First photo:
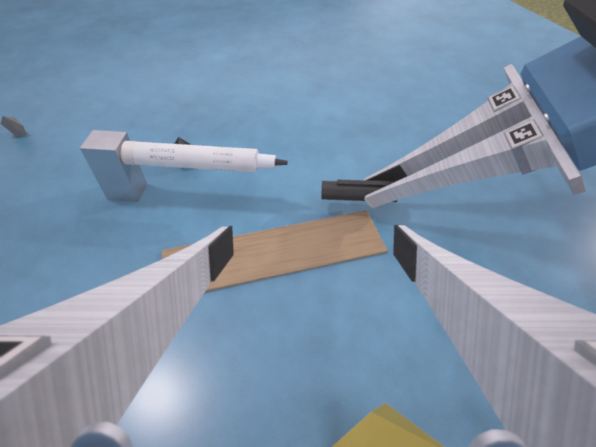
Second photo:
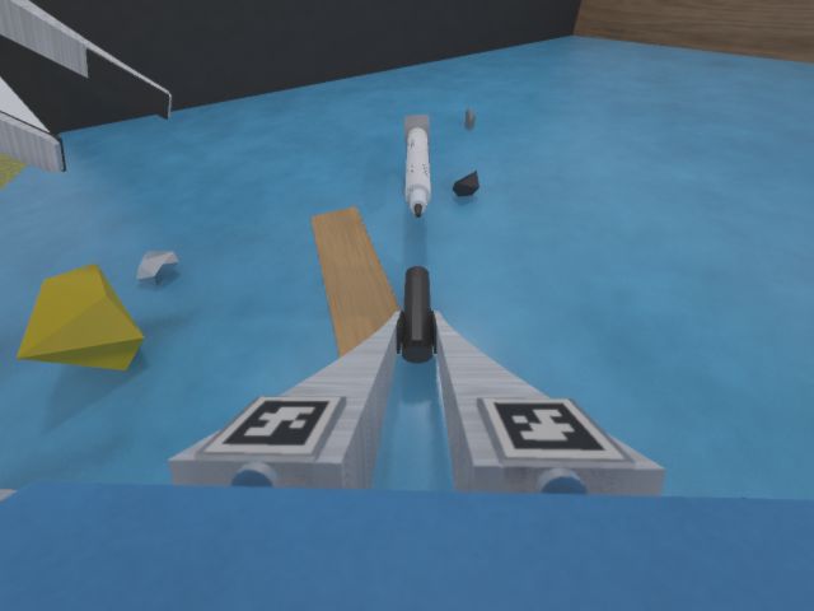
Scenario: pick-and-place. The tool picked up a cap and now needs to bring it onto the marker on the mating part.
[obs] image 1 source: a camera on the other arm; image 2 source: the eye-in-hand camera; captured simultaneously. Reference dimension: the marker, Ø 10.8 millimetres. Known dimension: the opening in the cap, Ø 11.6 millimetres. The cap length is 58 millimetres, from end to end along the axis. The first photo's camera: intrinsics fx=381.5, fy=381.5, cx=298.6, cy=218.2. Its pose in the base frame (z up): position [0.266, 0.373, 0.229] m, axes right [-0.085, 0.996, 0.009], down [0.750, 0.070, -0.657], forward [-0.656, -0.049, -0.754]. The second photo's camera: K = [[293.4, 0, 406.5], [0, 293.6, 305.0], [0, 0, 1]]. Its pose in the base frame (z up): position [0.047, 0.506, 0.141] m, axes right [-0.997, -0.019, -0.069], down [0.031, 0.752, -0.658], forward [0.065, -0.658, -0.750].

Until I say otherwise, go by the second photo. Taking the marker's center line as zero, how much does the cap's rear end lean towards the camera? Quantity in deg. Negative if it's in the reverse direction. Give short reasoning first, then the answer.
If it were straight, the cap would be seen about 43° from end-on
It's seen about 40° from end-on
Its rear end leans 43 - 40 = 3° closer to the camera, so its leading end points farther from the camera
Final answer: 3

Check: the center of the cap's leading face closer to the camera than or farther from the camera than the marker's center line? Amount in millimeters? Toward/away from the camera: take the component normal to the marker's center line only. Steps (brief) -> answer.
The second photo: leading end at x=417, y=275, marker at x=418, y=215
The first photo: leading end at x=321, y=190, marker at x=287, y=162
Let g be the gap along the axis, d the offset away from the second photo's camera, and s the offset to the right in the second photo
s ≈ -0.9 mm
In the second photo it looks 34.6 mm out along the axis: 0.53 g + 0.85 d = 34.6
In the first photo it looks 27.9 mm out along the axis: 1.0 g + 0.06 d + 0.07 s = 27.9
Solving: g = 26.5 mm, d = 24.2 mm
Final answer: 24.2 mm farther
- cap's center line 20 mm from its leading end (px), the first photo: x=347, y=191
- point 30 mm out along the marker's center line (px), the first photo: x=328, y=165
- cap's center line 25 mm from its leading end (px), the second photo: x=417, y=304
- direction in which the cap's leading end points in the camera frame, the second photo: [0.02, -0.72, 0.69]
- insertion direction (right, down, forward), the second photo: [0.02, -0.75, 0.66]
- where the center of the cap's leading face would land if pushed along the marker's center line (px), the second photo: x=417, y=247
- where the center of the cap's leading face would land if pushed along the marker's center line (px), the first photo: x=287, y=187

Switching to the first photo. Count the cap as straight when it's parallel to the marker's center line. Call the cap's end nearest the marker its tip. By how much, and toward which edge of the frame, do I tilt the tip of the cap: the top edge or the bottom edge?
2° toward the top edge

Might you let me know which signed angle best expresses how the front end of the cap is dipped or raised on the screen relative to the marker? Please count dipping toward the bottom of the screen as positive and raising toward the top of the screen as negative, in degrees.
+2°
